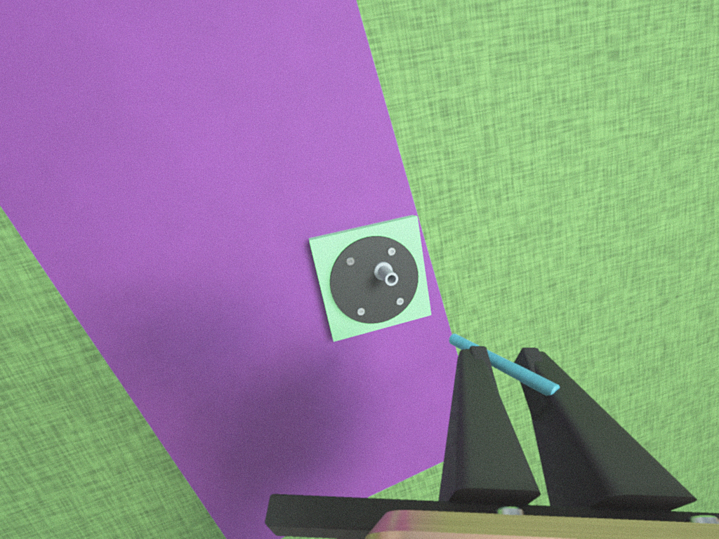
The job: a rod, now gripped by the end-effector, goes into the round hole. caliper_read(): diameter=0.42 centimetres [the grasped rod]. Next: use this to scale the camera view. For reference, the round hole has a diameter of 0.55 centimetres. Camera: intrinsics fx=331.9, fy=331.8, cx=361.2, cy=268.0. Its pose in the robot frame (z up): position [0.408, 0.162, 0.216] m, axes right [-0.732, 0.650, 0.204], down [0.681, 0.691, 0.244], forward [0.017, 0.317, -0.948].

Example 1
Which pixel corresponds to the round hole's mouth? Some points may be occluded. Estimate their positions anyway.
(391, 279)

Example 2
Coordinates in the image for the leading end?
(452, 338)

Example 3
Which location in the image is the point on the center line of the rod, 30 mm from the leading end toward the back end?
(526, 377)

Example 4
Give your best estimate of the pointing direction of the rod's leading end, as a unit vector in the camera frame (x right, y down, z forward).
[-0.52, -0.22, 0.82]

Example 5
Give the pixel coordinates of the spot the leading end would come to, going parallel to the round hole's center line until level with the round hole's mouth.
(391, 280)

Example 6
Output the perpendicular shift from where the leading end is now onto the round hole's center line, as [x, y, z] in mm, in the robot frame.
[-0.5, -0.4, 0.0]

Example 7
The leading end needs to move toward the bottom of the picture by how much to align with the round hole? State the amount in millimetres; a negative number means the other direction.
-0.7

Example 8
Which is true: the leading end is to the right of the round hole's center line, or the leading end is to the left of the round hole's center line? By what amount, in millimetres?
left, 0.1 mm

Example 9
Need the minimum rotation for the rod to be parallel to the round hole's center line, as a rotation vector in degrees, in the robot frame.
[13, 15, 0]

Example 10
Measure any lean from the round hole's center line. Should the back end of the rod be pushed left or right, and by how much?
Left, 20°
